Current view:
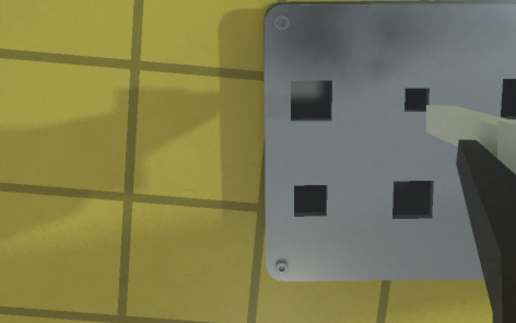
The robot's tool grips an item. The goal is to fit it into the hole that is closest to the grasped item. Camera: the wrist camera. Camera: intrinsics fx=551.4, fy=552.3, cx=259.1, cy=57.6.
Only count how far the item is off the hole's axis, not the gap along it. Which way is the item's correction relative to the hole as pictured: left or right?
Right
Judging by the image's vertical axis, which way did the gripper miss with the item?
Up
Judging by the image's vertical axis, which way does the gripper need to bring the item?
Down
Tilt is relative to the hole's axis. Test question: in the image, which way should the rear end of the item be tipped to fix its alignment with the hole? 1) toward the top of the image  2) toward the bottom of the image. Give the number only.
2
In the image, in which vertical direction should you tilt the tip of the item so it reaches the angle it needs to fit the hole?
Up
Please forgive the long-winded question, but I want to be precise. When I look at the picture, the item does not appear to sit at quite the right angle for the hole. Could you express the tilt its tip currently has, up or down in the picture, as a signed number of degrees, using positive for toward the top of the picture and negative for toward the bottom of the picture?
-9°
